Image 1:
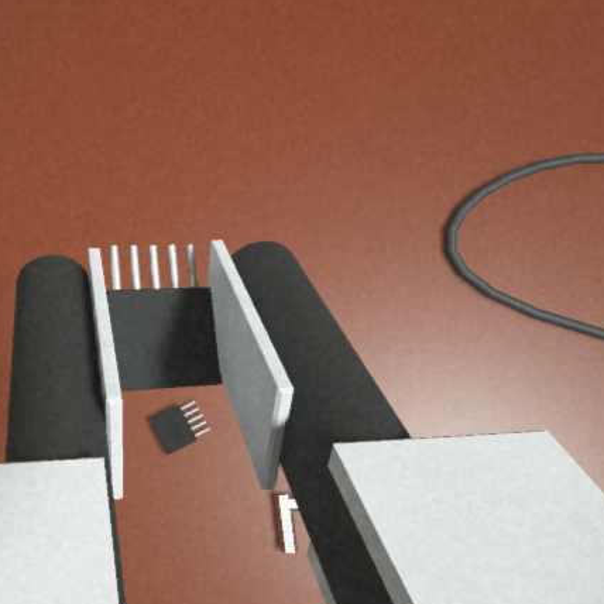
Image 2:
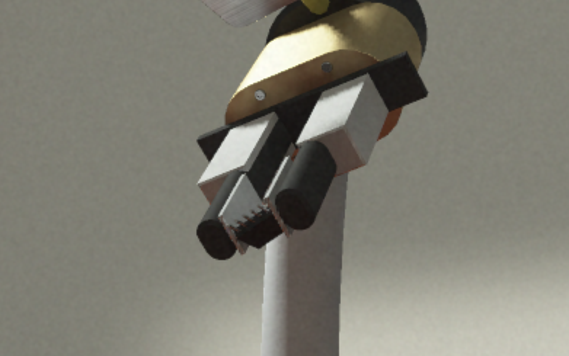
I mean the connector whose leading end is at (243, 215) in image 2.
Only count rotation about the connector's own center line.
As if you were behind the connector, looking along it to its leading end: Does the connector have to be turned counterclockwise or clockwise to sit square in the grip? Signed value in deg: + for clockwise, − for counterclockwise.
-14
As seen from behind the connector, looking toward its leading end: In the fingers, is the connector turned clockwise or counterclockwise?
Clockwise
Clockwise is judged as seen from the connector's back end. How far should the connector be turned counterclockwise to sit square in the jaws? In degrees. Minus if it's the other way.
+14
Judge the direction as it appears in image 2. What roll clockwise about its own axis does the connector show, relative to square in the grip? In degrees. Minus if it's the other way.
-14
